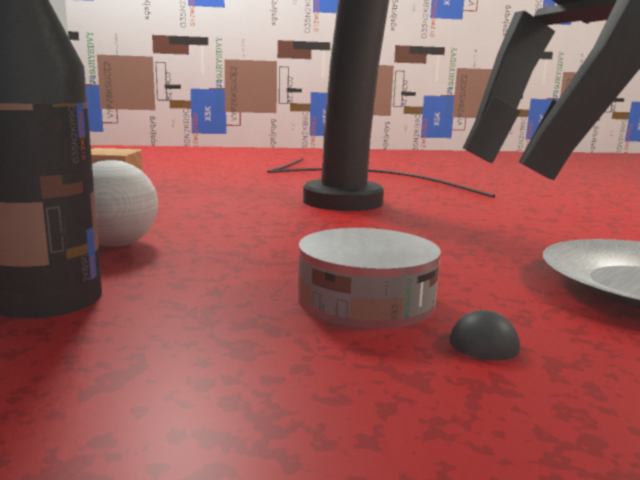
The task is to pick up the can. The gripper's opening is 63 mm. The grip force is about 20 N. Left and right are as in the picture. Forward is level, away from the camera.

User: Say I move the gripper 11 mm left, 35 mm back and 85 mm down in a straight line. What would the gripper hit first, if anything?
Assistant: The table
